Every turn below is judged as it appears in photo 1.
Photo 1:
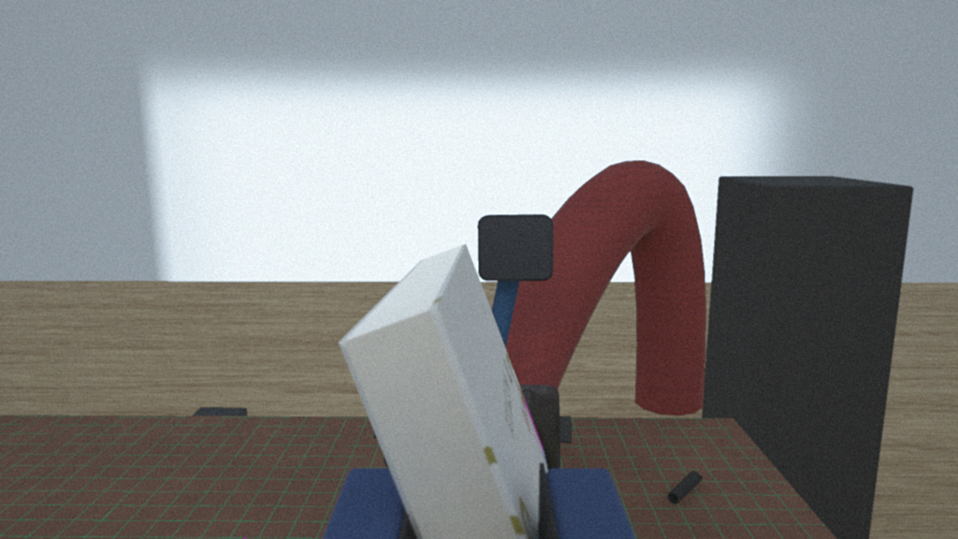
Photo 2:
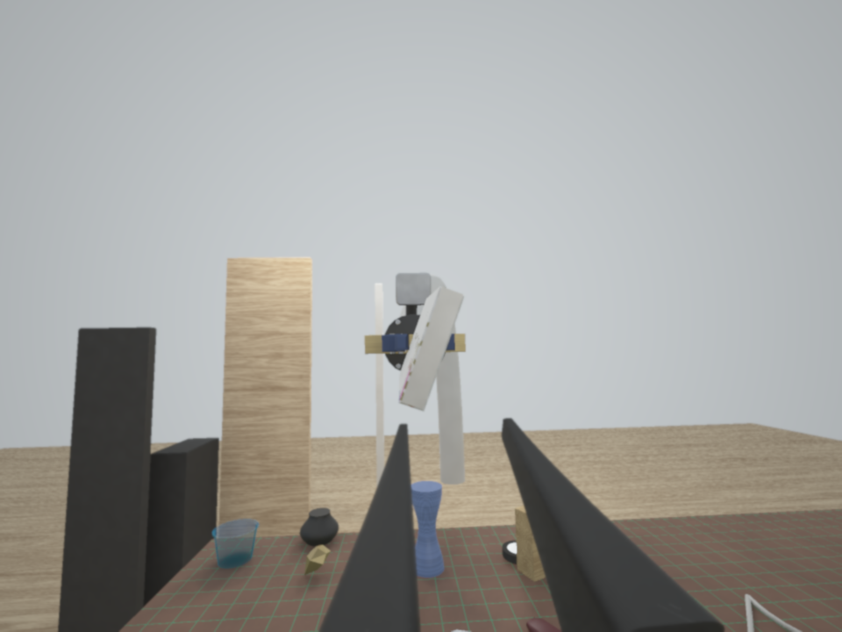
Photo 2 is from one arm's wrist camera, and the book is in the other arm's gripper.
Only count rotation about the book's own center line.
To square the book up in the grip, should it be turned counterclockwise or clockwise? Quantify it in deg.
clockwise, 20°

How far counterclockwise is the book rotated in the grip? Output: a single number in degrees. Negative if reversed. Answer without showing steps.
20
